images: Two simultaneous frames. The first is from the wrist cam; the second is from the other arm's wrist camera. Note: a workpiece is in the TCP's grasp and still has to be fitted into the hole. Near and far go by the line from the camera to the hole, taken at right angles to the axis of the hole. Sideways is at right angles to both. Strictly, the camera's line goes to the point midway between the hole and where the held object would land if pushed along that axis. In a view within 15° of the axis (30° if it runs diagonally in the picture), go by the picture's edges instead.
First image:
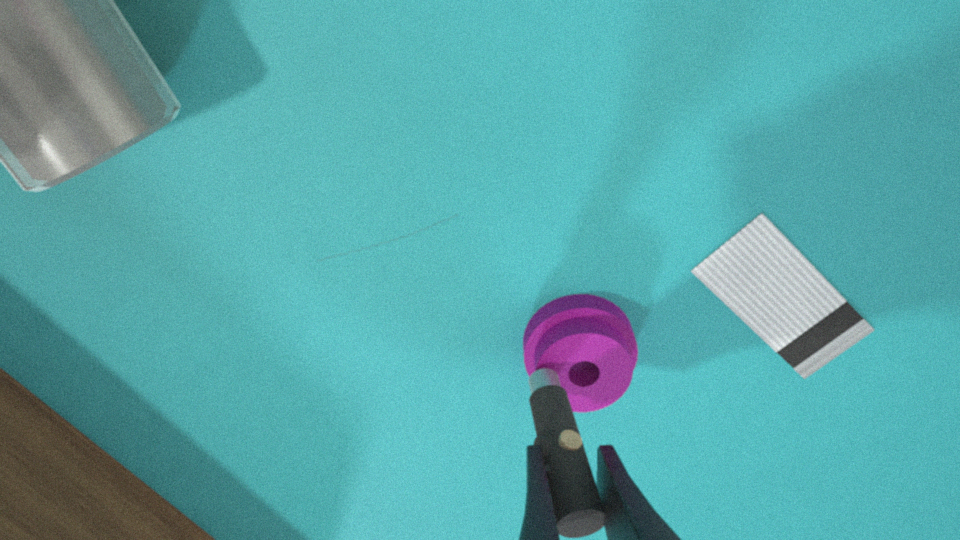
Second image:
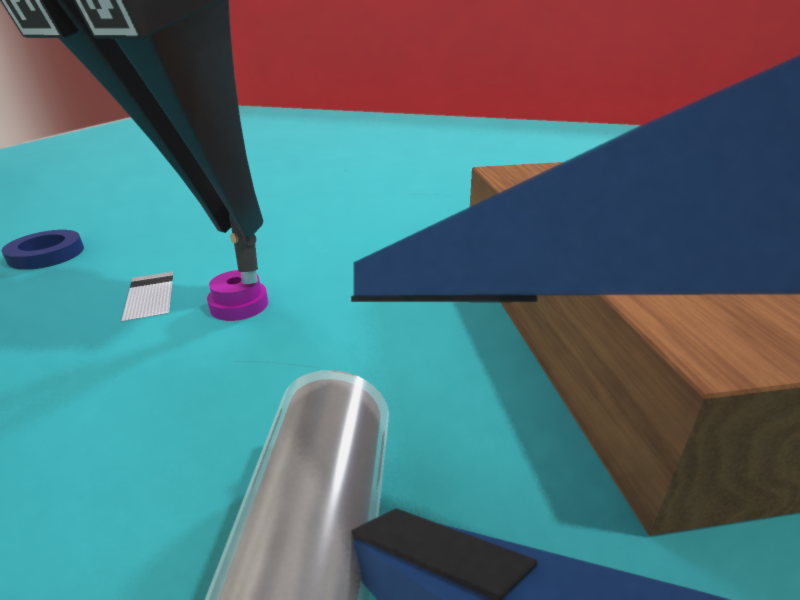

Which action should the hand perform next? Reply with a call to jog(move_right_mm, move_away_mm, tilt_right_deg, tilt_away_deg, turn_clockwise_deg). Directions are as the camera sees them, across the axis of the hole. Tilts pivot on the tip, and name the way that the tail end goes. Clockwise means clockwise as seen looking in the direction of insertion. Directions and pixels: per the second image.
jog(-5.6, 5.9, -4, -15, 0)
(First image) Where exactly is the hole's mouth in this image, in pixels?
[584, 374]
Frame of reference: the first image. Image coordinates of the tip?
[542, 378]
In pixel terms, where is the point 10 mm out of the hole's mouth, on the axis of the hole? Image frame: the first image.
[590, 406]
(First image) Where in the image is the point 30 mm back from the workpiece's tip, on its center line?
[579, 516]
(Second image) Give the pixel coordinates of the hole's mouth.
[234, 280]
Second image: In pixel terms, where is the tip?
[249, 282]
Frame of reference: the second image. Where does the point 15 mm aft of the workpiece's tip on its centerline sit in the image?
[244, 244]
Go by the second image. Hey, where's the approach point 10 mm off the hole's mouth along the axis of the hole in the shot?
[229, 257]
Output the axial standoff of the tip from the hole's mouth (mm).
1.1 mm
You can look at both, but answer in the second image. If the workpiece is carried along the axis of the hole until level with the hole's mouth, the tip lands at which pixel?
[250, 284]
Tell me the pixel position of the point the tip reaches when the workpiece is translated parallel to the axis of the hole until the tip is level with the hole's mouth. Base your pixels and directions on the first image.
[542, 374]
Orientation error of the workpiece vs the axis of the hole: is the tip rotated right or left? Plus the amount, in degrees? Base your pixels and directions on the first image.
left, 6°
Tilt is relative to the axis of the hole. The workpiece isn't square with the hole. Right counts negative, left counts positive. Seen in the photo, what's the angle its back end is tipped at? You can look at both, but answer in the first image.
-6°
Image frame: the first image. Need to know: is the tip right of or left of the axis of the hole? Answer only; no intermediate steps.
left
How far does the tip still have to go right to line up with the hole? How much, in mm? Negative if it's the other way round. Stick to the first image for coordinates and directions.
8.0
